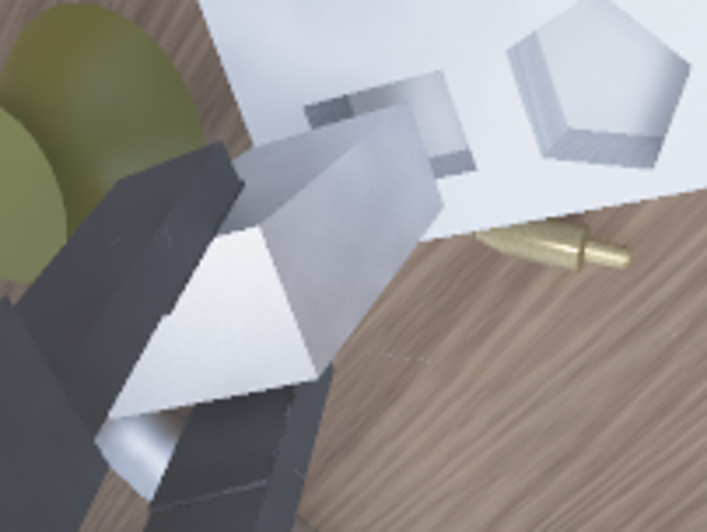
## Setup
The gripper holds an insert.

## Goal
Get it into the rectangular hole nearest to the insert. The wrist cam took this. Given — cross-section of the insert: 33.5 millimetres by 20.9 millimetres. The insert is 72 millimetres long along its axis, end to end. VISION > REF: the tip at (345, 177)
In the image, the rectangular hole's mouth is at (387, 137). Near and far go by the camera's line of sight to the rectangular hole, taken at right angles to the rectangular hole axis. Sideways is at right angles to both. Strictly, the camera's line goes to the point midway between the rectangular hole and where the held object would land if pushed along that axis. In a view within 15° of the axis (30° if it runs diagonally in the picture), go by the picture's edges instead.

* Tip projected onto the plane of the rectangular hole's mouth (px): (389, 142)

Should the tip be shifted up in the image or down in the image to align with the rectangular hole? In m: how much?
Up, 0.0010 m
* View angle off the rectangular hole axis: 34°
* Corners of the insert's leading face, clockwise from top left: (250, 148), (408, 100), (444, 206), (287, 248)

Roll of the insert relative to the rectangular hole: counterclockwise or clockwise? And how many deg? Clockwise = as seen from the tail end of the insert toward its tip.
0°
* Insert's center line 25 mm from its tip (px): (300, 218)
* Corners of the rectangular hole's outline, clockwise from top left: (302, 106), (441, 68), (477, 170), (338, 200)
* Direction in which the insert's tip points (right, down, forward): [0.17, -0.27, 0.95]

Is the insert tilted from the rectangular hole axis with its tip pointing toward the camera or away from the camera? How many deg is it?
Away, 12°
